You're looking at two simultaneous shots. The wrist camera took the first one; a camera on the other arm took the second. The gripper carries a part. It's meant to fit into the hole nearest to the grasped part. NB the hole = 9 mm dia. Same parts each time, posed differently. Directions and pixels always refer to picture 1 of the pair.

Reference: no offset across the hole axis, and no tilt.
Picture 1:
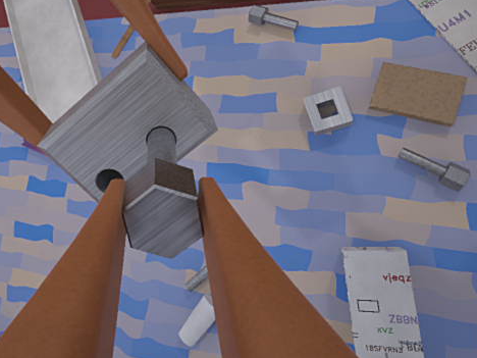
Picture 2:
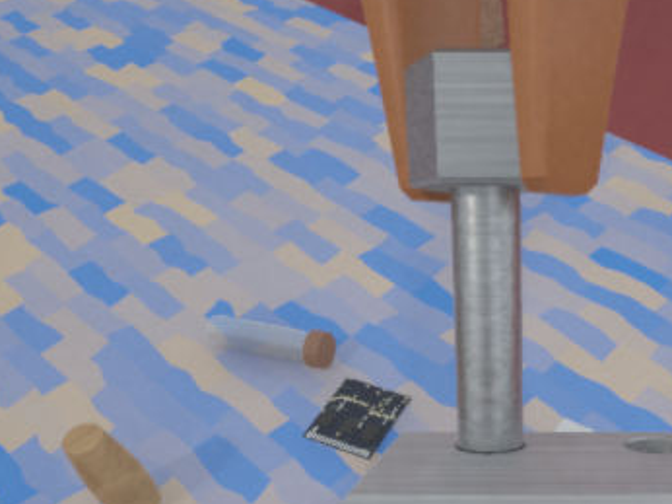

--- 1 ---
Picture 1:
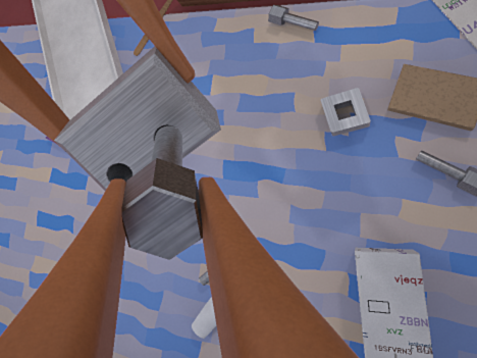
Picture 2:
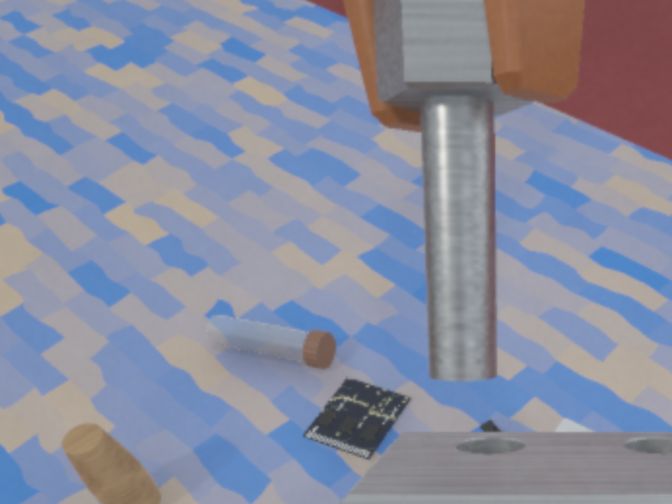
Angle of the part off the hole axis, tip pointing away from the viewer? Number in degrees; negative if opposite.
-1

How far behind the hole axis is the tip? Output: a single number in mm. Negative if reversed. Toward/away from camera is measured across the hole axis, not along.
-3.7

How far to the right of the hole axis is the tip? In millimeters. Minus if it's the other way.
0.5
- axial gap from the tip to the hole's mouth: 9.3 mm

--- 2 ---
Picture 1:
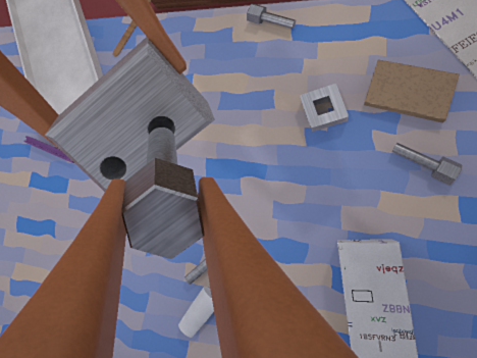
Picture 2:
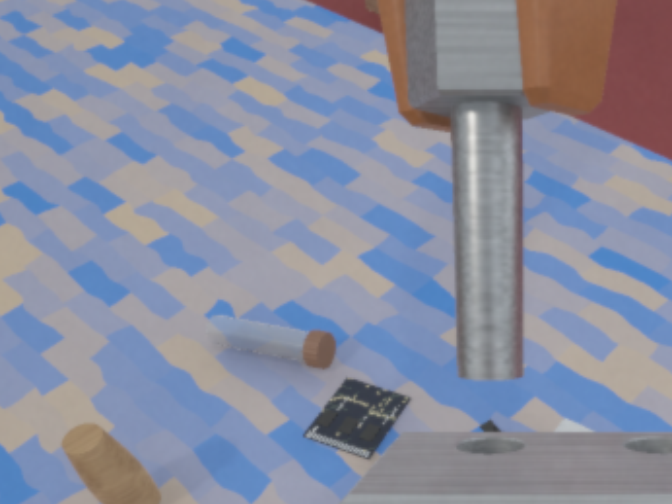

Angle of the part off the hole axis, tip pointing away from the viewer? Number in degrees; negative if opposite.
0

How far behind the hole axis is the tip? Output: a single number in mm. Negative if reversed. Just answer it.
0.1

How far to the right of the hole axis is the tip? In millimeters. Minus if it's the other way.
-0.1
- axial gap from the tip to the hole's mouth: 9.0 mm

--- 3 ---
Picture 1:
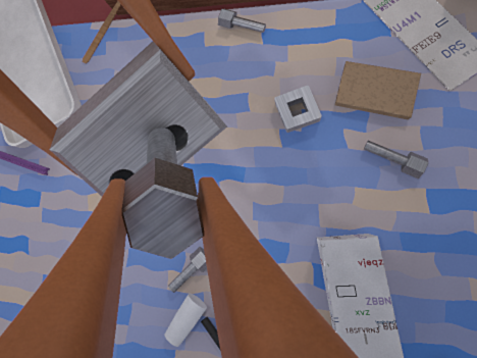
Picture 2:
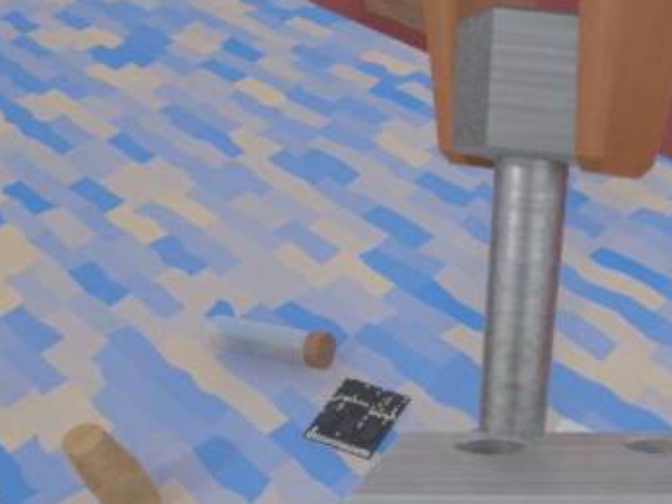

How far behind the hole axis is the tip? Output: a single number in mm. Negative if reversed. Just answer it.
-2.2

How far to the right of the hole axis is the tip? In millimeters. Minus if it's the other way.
-4.0
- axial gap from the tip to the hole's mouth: 2.9 mm
